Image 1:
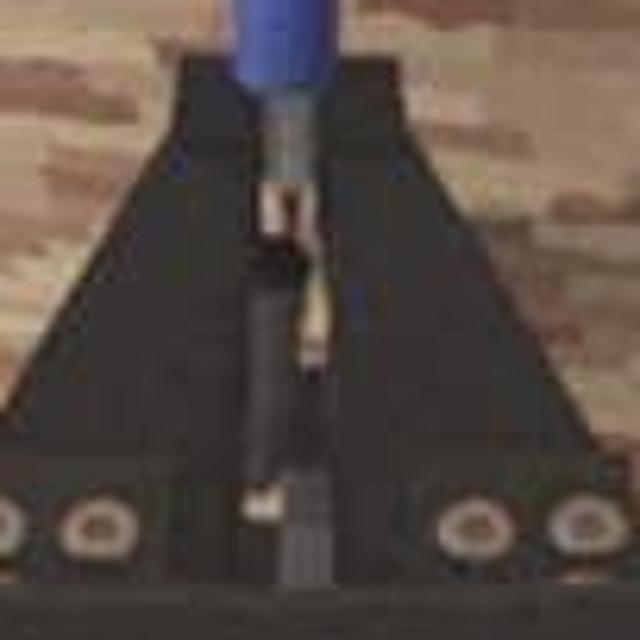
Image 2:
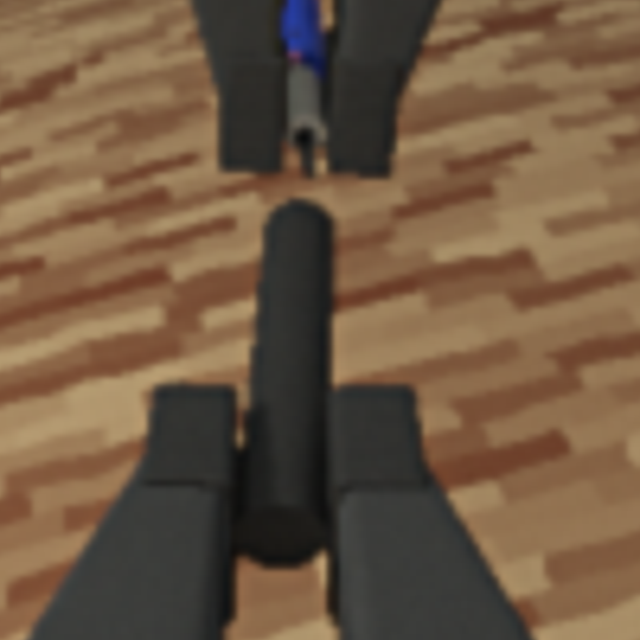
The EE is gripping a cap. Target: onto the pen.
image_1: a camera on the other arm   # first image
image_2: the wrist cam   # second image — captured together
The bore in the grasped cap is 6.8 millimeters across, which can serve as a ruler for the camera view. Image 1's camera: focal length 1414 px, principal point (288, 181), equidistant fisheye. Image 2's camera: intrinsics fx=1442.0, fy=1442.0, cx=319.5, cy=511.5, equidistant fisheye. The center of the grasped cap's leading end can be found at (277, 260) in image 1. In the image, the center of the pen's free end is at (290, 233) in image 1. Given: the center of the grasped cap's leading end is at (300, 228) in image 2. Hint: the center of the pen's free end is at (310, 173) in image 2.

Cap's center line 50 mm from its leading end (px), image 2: (282, 509)

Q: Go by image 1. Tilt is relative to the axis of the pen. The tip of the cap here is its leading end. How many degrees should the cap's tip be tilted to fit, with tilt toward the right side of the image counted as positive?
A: -5°

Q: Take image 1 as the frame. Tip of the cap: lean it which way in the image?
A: Left
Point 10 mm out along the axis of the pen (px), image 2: (315, 213)

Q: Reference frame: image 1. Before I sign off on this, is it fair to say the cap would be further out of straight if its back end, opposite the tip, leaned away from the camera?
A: Yes

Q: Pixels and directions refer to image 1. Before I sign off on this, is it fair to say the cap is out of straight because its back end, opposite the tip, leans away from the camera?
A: Yes
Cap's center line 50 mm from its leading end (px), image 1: (251, 459)

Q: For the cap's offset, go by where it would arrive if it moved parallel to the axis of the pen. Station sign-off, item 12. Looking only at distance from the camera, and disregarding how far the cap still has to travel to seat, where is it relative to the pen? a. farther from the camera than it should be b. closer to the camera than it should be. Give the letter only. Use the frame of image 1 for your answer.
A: a

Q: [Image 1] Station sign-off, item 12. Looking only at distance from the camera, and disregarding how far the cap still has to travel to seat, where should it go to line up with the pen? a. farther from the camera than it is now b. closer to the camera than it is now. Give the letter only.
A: b
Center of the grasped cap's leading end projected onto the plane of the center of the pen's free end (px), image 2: (296, 192)
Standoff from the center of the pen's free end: 9 mm
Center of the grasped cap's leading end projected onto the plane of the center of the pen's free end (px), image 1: (275, 213)
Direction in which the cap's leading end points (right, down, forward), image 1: [0.08, -0.63, -0.77]
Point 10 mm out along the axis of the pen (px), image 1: (291, 286)

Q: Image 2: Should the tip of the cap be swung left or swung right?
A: It should be swung left.

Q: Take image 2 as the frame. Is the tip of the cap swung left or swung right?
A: It's swung right.
